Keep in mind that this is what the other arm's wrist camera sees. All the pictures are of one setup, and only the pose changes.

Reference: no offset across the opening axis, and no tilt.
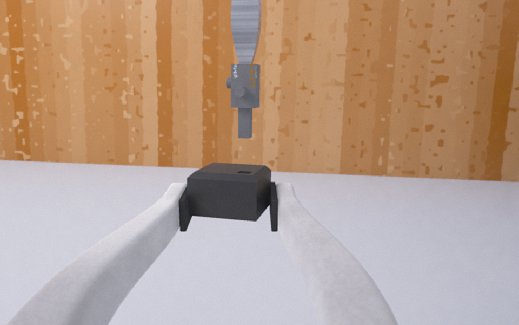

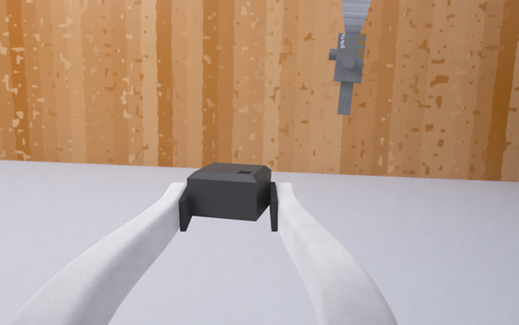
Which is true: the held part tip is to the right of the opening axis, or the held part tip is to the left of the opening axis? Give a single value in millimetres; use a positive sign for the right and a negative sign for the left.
34.1

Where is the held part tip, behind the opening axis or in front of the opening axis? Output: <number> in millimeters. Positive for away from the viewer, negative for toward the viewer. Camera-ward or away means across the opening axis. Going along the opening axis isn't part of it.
-7.8

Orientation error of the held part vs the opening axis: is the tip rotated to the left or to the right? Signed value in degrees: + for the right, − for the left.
-3.9

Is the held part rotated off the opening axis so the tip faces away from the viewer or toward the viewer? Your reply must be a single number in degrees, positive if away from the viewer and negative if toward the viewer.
-2.7
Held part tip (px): [343, 114]
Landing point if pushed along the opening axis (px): [340, 179]

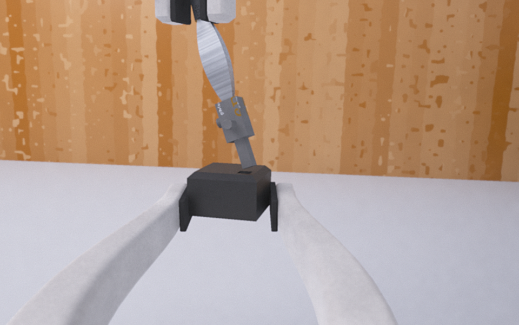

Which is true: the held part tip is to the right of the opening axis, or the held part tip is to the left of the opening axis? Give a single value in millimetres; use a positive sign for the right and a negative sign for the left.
1.9

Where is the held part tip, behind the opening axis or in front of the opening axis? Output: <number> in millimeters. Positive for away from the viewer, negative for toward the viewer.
0.7

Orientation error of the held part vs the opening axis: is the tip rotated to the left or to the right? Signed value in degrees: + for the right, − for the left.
18.3

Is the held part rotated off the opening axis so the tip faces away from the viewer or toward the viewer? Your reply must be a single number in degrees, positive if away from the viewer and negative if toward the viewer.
-14.0
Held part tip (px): [249, 167]
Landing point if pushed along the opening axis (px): [249, 172]

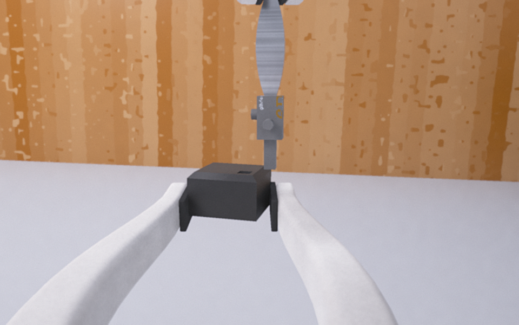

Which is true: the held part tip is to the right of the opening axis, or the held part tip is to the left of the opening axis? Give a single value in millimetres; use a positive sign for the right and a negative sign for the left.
9.3

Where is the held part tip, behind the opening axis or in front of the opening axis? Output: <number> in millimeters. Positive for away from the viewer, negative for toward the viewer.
-2.5

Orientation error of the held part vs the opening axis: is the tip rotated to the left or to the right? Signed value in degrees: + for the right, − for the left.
0.9

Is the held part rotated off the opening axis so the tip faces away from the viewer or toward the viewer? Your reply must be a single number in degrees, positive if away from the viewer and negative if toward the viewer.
0.2
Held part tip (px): [270, 168]
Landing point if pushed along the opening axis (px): [270, 174]

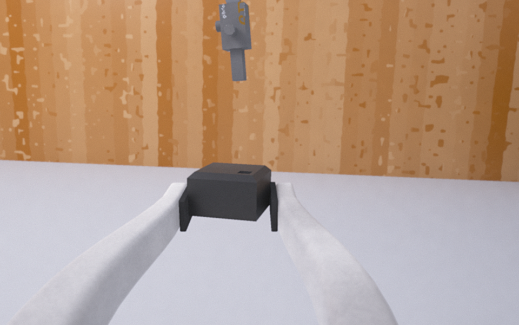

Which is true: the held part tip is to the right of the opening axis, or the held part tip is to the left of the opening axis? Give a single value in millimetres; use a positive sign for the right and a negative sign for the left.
-2.2

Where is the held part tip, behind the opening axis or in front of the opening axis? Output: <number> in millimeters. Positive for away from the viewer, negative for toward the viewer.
-0.1

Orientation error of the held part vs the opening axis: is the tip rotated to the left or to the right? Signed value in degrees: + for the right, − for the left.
4.9

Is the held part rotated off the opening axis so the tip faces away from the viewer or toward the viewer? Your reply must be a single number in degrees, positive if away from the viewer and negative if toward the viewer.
-3.2
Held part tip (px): [239, 80]
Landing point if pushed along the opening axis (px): [238, 172]

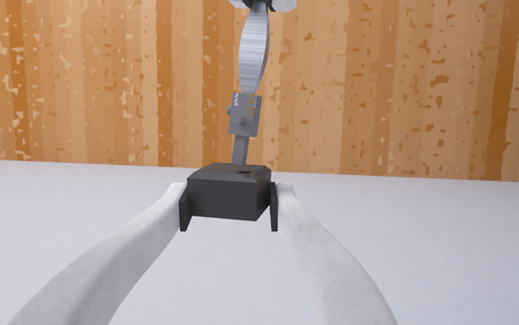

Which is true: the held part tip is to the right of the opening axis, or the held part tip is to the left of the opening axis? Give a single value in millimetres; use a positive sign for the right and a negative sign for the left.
-2.4

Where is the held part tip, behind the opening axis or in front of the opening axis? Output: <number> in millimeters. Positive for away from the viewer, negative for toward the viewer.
2.1

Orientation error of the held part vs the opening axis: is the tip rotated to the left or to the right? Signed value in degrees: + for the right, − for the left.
-7.3

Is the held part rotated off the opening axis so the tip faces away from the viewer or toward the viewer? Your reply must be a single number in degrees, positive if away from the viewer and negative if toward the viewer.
-3.9
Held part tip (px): [238, 164]
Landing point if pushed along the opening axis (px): [238, 171]

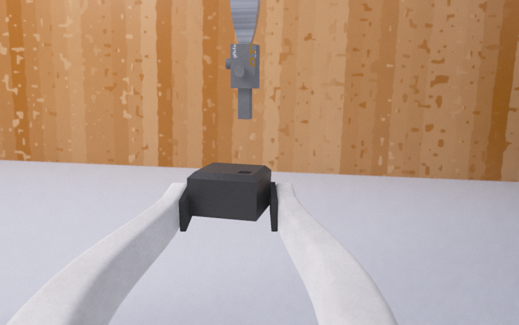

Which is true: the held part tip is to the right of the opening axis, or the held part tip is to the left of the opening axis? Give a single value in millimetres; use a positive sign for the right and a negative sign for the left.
-0.1

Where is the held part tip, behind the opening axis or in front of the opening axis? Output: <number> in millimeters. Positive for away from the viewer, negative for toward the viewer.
0.2

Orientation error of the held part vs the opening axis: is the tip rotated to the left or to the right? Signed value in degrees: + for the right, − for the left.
0.4

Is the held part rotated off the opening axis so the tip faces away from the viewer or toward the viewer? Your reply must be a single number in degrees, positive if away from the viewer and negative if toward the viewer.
-0.1
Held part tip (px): [245, 118]
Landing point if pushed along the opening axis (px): [244, 172]

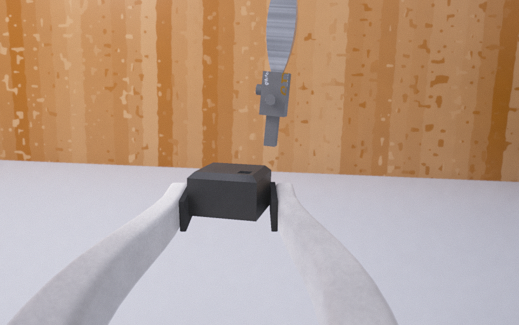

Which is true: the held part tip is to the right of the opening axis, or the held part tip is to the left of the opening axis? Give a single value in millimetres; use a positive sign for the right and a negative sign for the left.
9.1

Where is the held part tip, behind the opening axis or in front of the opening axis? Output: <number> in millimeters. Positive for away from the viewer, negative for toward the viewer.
-1.9

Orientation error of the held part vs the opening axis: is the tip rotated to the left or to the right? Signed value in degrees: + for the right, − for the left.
-4.3

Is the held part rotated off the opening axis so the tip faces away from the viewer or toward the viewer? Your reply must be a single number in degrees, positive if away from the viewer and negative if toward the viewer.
0.0
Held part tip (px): [270, 145]
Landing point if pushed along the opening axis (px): [269, 173]
